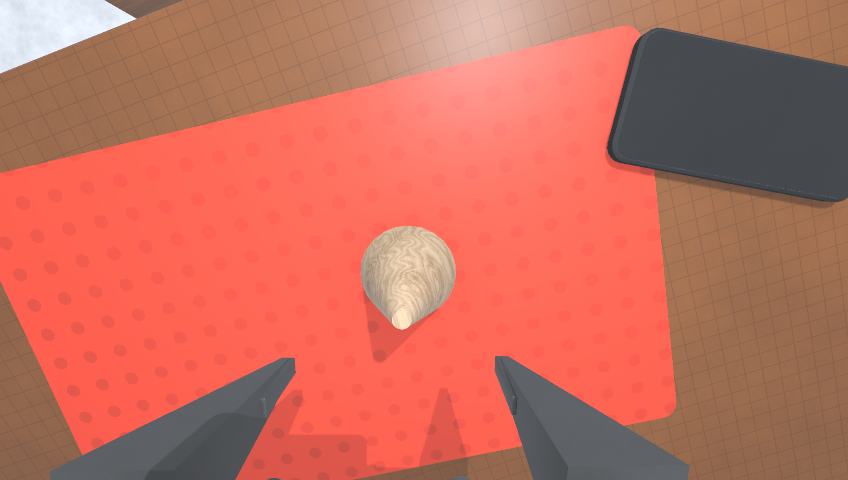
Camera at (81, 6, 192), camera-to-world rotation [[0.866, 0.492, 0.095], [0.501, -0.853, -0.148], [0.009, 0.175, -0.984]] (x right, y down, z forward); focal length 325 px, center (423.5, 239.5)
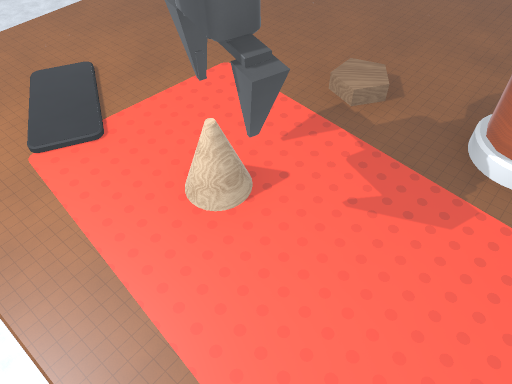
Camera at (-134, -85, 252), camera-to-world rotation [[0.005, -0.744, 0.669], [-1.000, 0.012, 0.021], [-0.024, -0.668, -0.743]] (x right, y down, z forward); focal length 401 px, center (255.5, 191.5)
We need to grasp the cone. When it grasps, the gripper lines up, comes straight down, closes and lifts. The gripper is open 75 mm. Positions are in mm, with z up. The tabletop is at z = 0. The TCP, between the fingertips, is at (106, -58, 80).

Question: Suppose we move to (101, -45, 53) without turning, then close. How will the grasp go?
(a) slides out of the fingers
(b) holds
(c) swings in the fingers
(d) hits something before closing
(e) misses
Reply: b

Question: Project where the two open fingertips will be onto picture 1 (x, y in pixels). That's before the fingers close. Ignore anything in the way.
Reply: (320, 305) and (486, 304)
